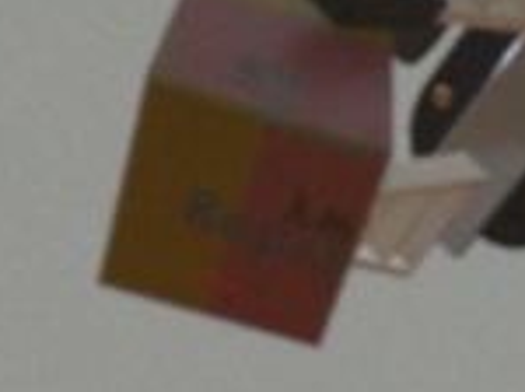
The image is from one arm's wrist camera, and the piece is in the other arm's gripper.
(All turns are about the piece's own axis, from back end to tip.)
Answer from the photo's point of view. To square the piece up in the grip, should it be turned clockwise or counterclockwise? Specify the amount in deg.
Clockwise, 14.4°
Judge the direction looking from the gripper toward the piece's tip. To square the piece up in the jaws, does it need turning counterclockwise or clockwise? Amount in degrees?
Counterclockwise, 14.4°
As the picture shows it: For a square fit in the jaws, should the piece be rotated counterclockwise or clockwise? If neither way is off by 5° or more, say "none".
Clockwise
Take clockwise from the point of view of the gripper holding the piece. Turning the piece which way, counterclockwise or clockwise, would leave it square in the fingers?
Counterclockwise
